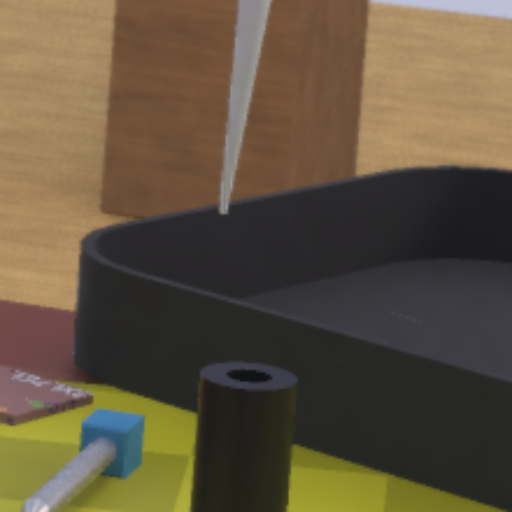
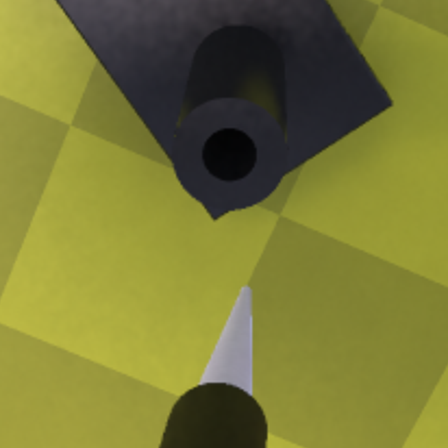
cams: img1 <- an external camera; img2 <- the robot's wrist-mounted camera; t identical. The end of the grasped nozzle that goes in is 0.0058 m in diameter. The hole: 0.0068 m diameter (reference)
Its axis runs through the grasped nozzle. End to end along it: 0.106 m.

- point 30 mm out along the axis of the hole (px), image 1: (264, 174)
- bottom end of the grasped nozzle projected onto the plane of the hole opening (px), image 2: (249, 229)
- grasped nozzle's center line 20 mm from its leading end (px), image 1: (242, 83)
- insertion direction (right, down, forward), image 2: [0.05, -0.39, 0.92]
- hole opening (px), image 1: (249, 375)

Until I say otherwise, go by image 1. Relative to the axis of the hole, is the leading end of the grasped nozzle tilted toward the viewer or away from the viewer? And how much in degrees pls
away, 5°

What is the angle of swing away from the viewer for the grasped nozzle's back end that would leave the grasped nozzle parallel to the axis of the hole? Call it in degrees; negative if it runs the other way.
5
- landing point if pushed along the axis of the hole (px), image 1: (211, 357)
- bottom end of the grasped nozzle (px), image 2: (246, 291)

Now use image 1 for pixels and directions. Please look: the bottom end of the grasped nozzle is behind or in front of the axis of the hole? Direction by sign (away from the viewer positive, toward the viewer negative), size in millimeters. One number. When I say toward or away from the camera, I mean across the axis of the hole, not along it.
8.1

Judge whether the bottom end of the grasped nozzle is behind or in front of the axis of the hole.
behind

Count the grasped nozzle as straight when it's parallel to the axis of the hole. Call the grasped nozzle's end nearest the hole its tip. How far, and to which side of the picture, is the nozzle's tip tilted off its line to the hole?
4° to the left
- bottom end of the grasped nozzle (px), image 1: (222, 212)
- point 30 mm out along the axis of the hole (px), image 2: (221, 232)
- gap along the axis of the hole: 22.0 mm
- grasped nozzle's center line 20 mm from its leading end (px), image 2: (235, 342)
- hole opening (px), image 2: (229, 154)

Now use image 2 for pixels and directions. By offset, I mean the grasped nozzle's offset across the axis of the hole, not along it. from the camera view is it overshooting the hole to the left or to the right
to the right

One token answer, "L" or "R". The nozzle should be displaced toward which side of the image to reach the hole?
L
